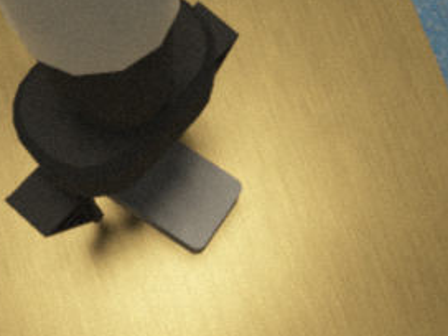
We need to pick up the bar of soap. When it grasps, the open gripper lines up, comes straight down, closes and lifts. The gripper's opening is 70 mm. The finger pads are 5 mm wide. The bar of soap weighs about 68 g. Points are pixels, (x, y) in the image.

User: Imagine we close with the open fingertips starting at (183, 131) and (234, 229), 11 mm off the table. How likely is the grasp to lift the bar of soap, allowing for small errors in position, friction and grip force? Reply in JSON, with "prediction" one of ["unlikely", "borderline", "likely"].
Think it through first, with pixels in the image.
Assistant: Way in: clear.
The fingers overlap it by 11 mm from their tips.
They meet a corner or a slope.
That's too steep for friction to hold.
Answer: {"prediction": "unlikely"}
